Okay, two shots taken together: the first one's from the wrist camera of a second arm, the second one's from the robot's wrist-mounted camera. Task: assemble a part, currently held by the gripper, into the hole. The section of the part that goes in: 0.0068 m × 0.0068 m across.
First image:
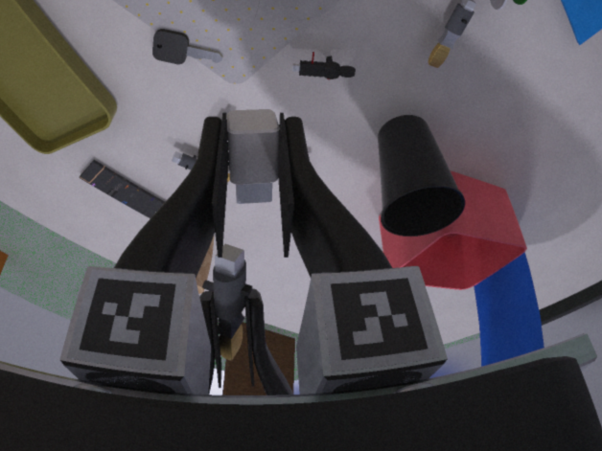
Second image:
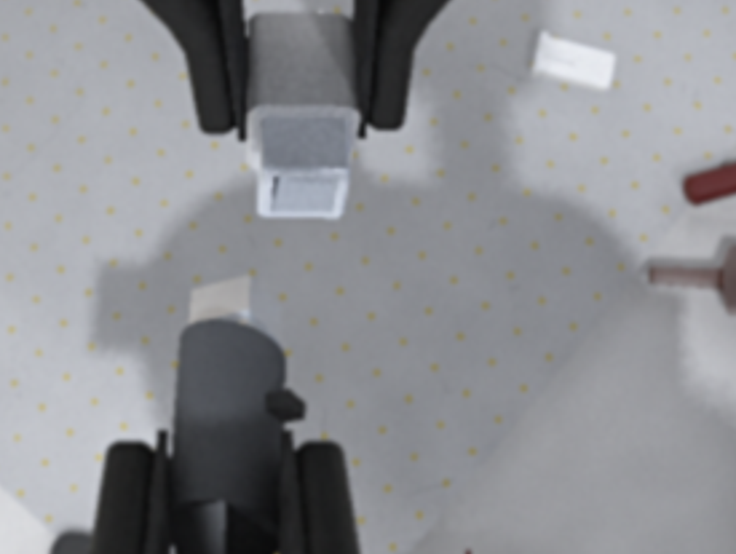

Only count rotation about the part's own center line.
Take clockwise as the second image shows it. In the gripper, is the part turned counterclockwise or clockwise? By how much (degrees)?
counterclockwise, 29.1°
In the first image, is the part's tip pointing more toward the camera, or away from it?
toward
